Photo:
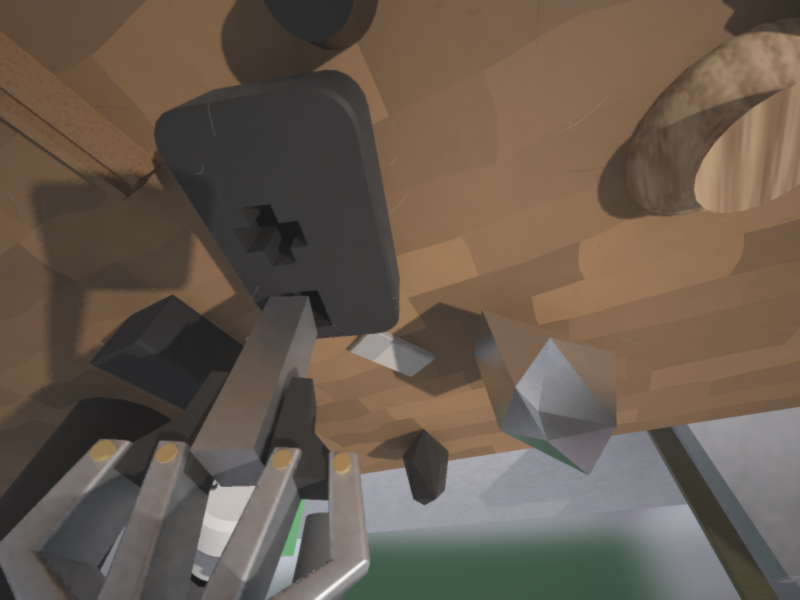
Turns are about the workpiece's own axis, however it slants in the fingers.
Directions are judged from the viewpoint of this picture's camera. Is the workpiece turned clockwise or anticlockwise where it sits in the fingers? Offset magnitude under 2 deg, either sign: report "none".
Anticlockwise

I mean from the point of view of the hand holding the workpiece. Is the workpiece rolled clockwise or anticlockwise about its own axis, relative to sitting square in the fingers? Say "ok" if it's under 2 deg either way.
Anticlockwise

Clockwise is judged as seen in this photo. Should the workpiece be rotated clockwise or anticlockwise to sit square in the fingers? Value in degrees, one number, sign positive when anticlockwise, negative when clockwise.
-7

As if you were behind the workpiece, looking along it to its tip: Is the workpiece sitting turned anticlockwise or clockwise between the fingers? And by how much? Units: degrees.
Anticlockwise, 7 deg

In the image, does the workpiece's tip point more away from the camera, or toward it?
Away
